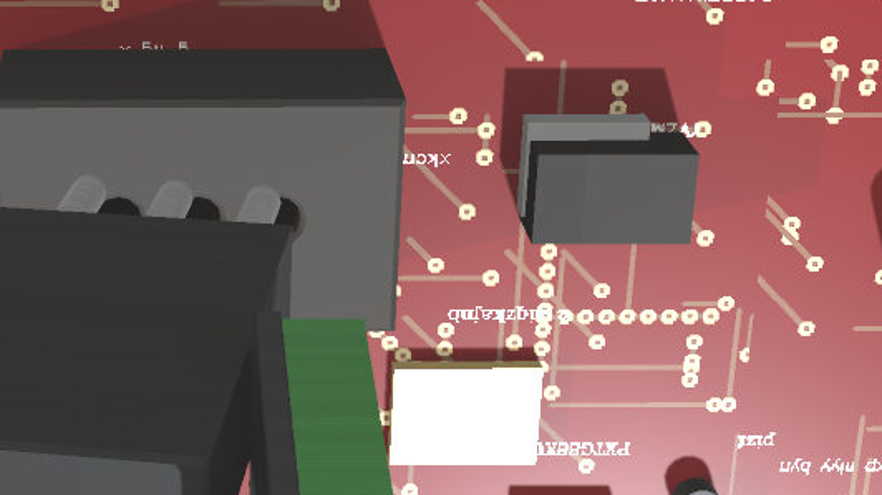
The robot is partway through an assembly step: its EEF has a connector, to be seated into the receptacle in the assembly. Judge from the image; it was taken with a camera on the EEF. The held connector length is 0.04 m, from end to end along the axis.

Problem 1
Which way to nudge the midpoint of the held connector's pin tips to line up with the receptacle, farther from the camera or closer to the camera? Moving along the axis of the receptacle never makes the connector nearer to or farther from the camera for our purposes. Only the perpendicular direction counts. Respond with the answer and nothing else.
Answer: farther
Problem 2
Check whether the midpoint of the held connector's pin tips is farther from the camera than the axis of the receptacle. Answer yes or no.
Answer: no
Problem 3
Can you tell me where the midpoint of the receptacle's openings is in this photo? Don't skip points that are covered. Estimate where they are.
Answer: (198, 220)
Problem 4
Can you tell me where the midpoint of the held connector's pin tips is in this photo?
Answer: (175, 196)
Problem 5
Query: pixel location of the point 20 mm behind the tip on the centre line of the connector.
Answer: (106, 329)
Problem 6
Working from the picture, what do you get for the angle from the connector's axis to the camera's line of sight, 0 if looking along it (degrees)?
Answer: 21
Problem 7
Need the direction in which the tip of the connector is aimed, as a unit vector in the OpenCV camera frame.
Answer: [0.18, -0.40, 0.90]
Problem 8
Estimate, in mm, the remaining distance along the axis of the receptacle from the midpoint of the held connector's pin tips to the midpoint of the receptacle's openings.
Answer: 11.9 mm
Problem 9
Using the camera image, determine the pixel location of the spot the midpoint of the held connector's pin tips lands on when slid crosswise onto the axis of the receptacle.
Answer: (202, 287)
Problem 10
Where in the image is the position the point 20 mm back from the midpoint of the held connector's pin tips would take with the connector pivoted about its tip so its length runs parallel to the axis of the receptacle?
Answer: (181, 328)
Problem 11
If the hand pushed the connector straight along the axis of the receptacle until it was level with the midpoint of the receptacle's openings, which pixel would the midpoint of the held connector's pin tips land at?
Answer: (173, 135)
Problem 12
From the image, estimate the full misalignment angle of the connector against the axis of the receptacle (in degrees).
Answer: 11
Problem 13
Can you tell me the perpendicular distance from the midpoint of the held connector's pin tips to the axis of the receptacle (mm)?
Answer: 5.9
